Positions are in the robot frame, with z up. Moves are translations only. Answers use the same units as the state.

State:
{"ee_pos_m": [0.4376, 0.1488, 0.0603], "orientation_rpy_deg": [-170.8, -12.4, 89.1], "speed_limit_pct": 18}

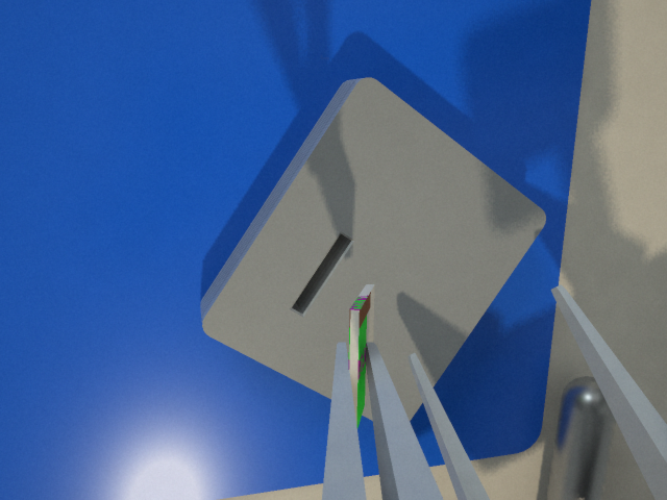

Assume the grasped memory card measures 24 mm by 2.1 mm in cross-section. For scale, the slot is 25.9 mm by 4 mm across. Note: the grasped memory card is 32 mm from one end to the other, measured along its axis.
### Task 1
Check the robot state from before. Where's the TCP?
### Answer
[0.4376, 0.1488, 0.0603]
